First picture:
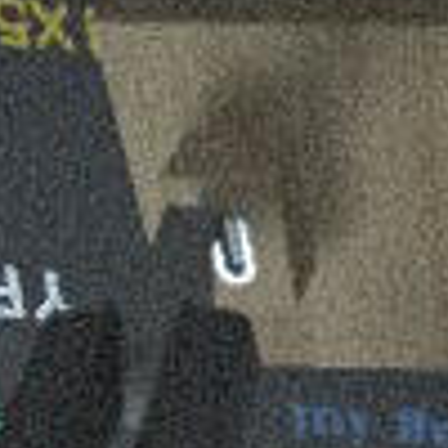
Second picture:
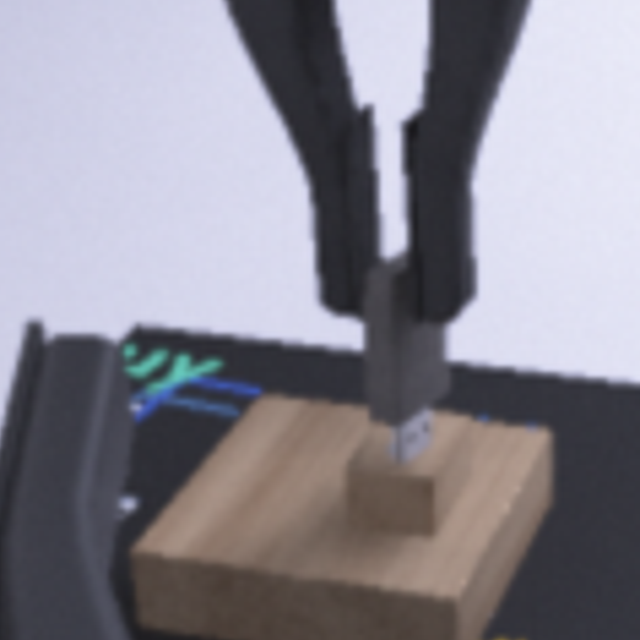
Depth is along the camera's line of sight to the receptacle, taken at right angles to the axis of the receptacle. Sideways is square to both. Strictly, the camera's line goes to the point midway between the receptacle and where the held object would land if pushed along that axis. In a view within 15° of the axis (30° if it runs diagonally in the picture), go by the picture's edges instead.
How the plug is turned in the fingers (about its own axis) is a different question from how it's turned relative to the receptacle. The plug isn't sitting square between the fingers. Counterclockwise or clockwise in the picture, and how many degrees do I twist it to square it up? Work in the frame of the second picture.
Counterclockwise, 12°
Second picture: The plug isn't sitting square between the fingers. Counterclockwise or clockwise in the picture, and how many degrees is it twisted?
Clockwise, 12°
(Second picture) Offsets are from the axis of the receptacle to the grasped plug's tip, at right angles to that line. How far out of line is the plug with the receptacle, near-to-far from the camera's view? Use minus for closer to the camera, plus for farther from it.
-4.6 mm
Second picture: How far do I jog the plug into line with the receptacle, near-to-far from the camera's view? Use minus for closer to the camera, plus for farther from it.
+4.6 mm
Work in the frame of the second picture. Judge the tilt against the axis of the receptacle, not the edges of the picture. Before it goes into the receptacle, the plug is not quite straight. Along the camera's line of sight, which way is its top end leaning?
Away from the camera
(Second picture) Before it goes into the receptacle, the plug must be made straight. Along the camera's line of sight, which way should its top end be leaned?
Toward the camera
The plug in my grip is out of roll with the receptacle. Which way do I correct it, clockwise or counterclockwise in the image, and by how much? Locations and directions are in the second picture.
Counterclockwise, by 12°.
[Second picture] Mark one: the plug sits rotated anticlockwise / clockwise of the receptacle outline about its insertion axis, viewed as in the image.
clockwise
